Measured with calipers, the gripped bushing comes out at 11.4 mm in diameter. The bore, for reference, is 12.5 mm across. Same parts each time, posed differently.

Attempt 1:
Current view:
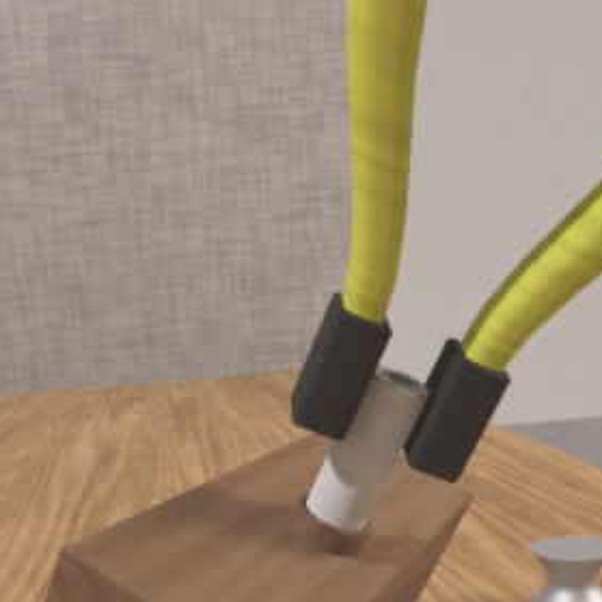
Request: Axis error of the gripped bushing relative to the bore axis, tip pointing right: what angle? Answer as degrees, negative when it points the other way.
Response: 0

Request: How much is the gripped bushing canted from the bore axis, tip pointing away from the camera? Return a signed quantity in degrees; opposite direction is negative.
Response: 0

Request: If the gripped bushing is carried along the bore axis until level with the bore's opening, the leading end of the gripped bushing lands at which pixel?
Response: [335, 514]

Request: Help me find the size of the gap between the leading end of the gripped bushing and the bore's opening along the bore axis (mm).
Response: 0.2

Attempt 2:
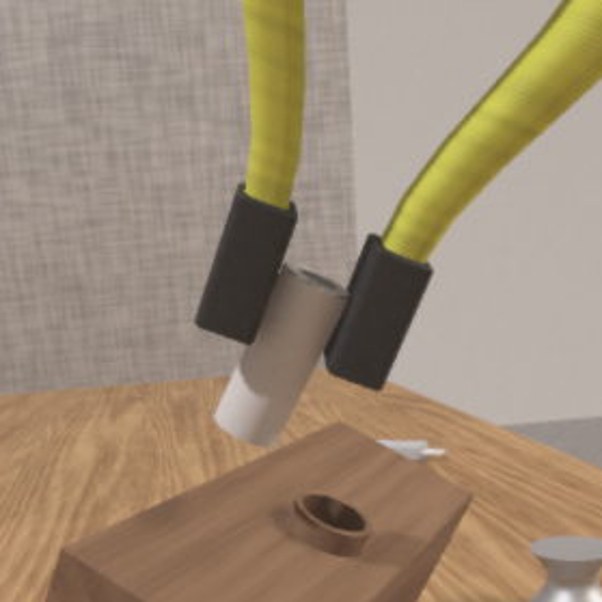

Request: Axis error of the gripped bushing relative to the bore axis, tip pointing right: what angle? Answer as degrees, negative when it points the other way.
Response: -4

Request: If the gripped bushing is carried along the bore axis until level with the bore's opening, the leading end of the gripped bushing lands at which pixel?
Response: [223, 485]

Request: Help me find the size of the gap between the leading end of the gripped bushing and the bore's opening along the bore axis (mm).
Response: 11.1
